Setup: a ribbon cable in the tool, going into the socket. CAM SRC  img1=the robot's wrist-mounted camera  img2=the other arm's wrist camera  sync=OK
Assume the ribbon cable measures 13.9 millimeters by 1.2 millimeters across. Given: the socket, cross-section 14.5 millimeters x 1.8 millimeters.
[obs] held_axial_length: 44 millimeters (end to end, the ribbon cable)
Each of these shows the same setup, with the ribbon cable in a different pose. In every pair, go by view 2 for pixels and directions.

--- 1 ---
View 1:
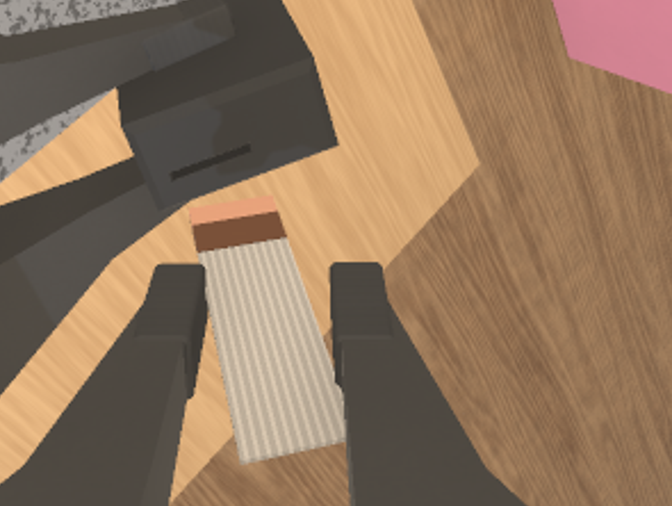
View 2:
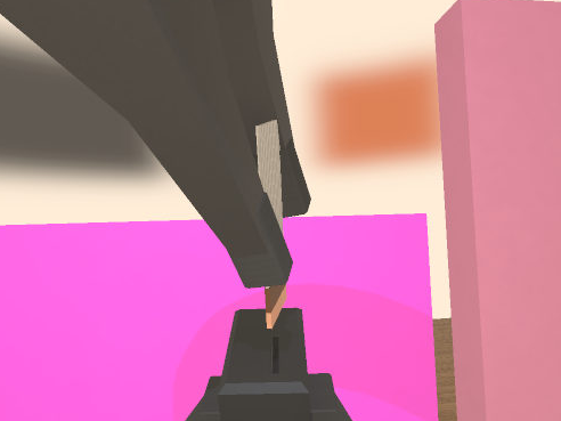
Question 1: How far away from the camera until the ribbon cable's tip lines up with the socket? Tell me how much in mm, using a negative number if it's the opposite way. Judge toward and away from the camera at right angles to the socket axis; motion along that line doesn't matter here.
-1

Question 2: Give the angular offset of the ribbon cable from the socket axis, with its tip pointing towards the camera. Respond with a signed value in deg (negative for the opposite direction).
0

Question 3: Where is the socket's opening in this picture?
(275, 353)

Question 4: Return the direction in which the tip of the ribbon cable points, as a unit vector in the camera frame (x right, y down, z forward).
[0.05, 0.93, 0.36]

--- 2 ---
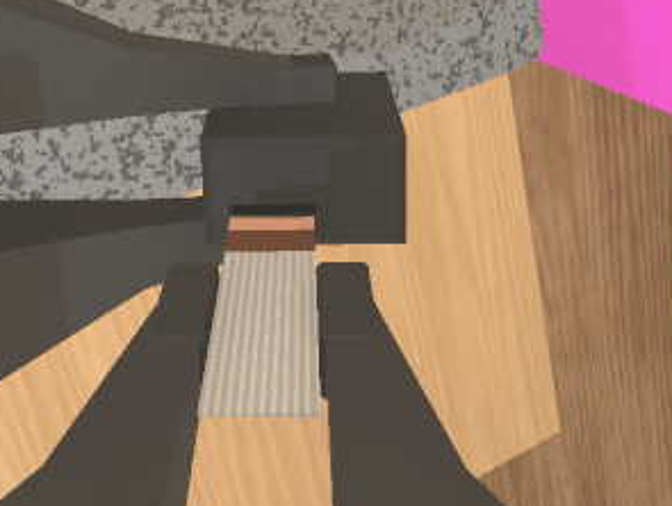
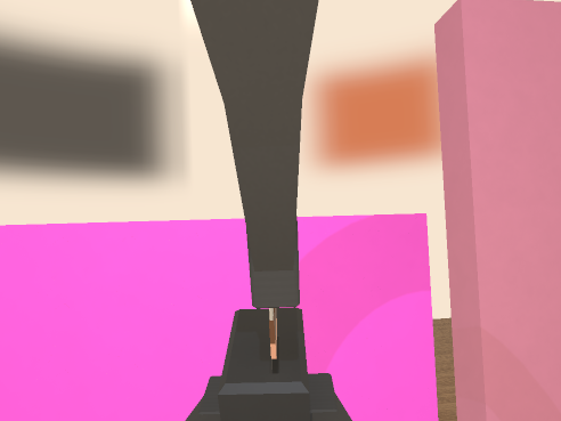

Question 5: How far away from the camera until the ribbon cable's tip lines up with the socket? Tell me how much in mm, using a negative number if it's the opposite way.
0

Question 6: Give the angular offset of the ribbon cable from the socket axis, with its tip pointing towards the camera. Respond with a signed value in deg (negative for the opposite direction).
0

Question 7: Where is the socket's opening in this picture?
(275, 353)

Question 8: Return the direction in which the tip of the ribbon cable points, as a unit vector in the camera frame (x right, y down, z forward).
[0.05, 0.93, 0.36]

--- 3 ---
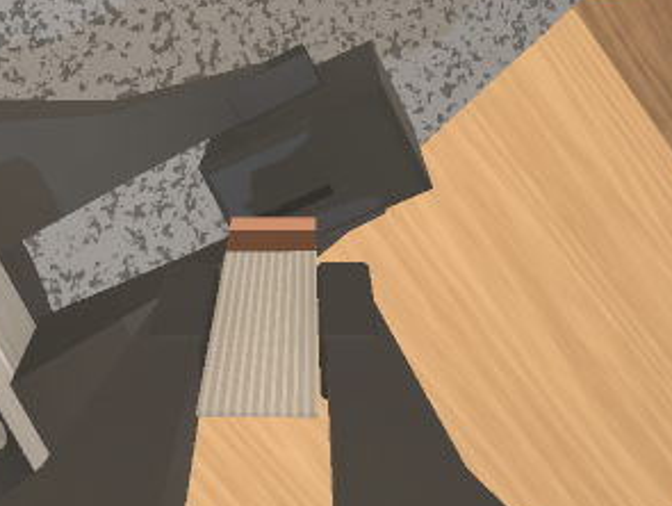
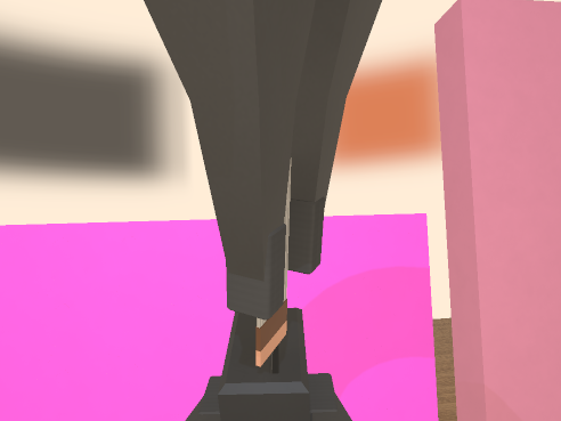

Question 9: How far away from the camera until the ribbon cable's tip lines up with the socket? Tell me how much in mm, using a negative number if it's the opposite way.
3

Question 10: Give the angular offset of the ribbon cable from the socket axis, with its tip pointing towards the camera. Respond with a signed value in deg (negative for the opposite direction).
-1

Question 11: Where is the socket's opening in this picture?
(275, 353)

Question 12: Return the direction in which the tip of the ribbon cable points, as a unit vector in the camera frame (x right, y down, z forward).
[-0.01, 0.93, 0.37]

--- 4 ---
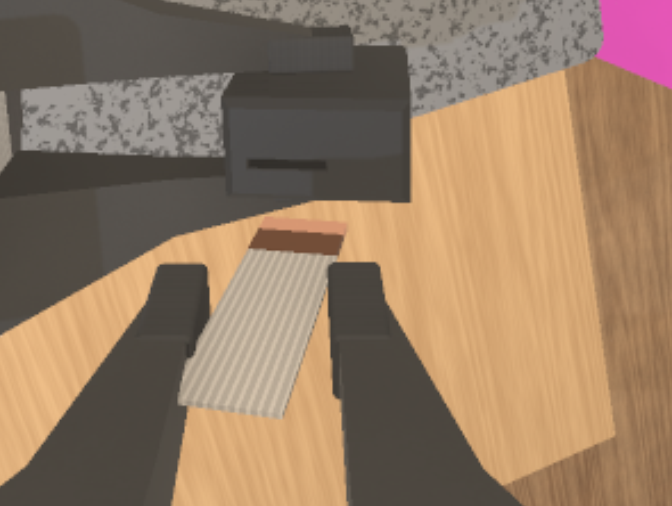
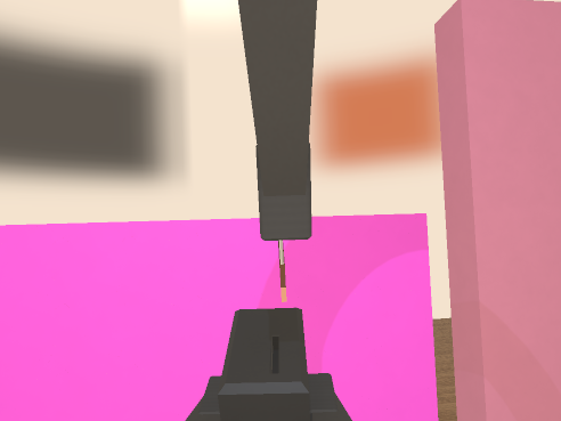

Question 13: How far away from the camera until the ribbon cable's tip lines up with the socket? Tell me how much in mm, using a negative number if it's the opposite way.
-5

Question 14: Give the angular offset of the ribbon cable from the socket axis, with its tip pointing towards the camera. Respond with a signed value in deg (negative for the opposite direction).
-7

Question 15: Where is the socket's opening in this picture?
(275, 353)

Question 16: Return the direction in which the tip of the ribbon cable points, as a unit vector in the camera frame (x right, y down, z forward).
[0.06, 0.88, 0.47]
